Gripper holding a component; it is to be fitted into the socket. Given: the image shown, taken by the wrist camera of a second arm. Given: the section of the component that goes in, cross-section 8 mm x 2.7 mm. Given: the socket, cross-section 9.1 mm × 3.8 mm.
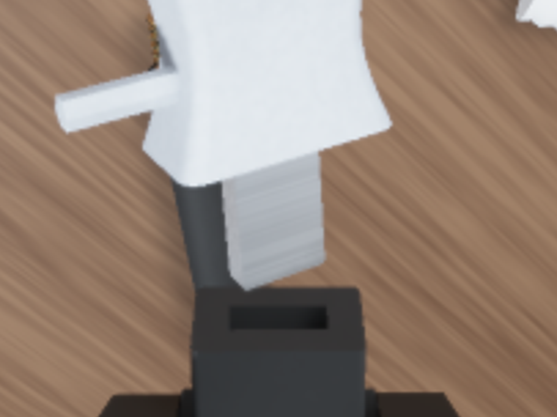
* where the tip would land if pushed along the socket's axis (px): (278, 341)

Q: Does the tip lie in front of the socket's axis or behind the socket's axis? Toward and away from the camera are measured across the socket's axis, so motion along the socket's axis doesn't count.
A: in front

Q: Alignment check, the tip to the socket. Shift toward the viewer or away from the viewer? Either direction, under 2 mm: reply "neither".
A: away

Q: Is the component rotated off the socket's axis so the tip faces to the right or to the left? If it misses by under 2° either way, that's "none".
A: right

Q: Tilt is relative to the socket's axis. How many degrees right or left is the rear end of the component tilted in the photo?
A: 4° left.

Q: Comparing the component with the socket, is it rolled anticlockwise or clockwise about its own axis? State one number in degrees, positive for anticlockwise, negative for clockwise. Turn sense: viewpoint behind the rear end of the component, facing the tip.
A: +28
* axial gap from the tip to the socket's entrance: 7.4 mm
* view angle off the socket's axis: 56°
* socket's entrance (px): (278, 317)
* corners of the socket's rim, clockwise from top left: (229, 306), (326, 305), (328, 329), (228, 329)
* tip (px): (278, 270)
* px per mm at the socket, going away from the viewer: 6.2
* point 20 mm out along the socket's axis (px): (277, 122)
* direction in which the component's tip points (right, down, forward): [0.06, 0.92, 0.38]

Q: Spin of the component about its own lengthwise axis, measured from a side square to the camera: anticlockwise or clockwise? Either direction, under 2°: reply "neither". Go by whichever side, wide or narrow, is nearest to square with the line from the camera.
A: anticlockwise
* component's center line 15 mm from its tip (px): (266, 114)
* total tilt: 4°
